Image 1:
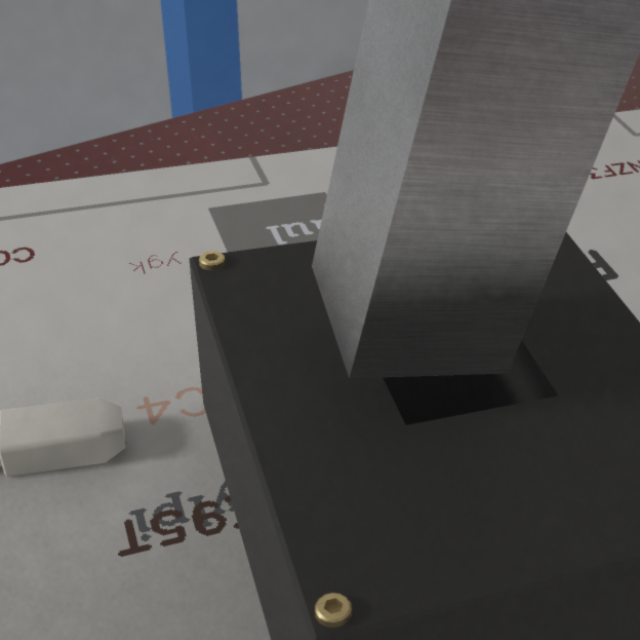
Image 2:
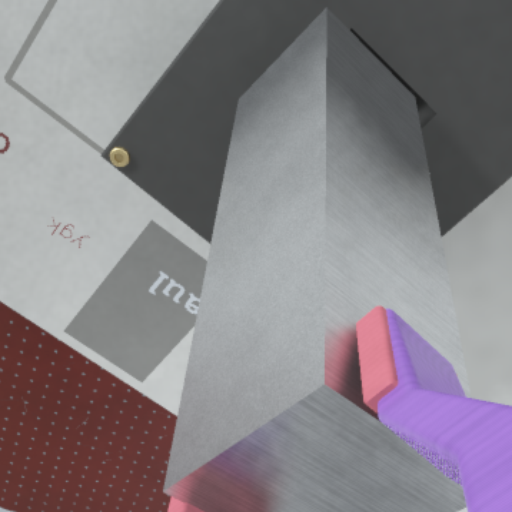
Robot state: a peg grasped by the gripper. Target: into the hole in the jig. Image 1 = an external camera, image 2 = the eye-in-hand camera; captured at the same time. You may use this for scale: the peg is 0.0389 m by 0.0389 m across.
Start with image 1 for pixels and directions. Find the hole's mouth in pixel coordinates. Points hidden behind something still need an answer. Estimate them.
(454, 359)

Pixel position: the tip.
(407, 318)

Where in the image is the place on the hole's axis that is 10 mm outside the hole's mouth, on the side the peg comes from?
(458, 327)

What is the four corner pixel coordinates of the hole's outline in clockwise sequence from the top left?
(357, 325), (497, 303), (558, 395), (405, 425)

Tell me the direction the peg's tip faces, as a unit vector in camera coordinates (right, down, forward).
[-0.25, 0.70, 0.67]

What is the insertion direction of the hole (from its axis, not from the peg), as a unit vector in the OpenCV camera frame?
[-0.07, 0.76, 0.65]

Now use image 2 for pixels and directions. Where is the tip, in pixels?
(326, 98)

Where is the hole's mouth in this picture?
(352, 116)

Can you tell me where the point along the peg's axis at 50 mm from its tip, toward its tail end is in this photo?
(325, 185)

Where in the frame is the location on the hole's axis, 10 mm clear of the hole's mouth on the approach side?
(352, 125)

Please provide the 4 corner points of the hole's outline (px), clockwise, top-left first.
(351, 27), (437, 113), (353, 194), (270, 119)

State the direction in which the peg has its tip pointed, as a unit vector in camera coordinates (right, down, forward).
[0.04, -0.70, 0.72]

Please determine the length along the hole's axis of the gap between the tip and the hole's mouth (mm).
14 mm

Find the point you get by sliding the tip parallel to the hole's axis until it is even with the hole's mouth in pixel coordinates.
(328, 86)

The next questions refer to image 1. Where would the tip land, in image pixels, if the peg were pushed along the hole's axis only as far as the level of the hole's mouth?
(404, 363)

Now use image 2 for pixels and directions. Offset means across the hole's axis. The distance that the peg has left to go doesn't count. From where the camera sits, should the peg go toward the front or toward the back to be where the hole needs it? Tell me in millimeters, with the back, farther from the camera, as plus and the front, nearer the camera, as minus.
+9 mm

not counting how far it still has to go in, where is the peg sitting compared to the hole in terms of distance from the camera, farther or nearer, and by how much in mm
nearer, 9 mm

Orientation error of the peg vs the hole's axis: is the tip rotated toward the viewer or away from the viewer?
Toward

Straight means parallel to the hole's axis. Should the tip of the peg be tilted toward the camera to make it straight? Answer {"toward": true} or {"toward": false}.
{"toward": false}

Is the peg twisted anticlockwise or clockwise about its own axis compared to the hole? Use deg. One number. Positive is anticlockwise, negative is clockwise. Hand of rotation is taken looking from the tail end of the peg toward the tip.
-2
